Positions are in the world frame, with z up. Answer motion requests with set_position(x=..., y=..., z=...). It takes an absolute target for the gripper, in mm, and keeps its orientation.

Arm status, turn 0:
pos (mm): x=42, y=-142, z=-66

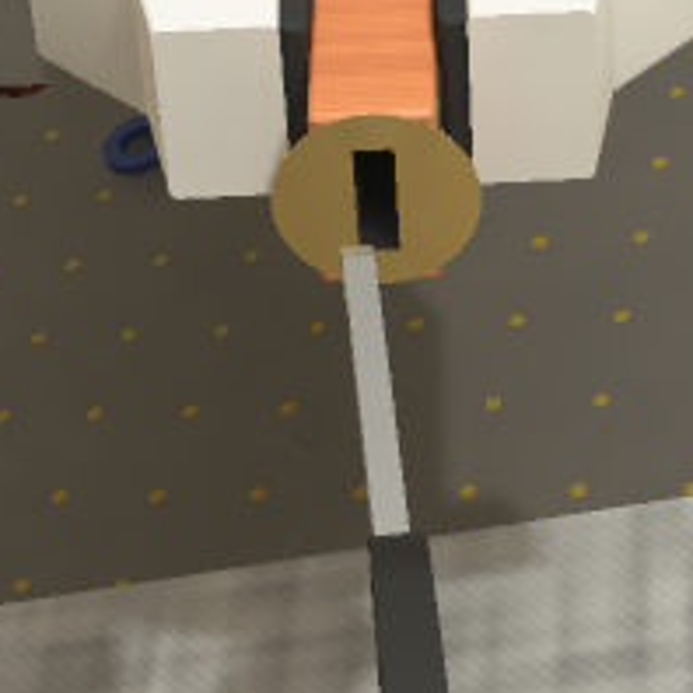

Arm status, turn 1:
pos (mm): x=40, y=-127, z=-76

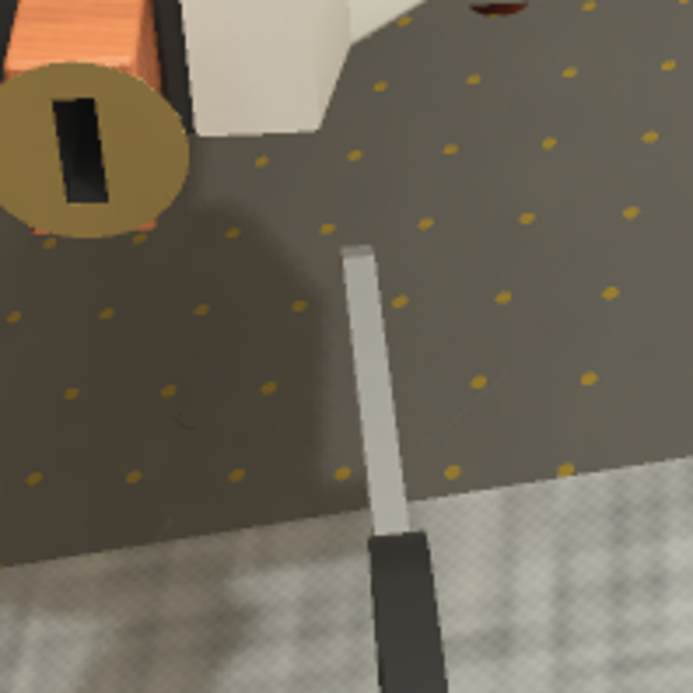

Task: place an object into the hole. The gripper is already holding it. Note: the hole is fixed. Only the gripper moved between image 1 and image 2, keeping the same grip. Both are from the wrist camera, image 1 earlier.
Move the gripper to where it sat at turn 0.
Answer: set_position(x=42, y=-142, z=-66)
